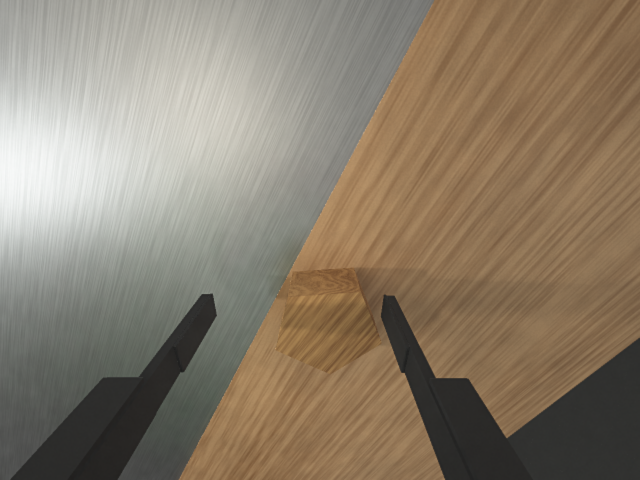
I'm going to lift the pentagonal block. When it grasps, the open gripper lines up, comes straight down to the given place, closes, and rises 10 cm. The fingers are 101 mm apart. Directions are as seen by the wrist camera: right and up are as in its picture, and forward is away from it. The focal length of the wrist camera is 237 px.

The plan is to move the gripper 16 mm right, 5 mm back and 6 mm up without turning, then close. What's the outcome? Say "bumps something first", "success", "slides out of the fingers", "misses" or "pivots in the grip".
success
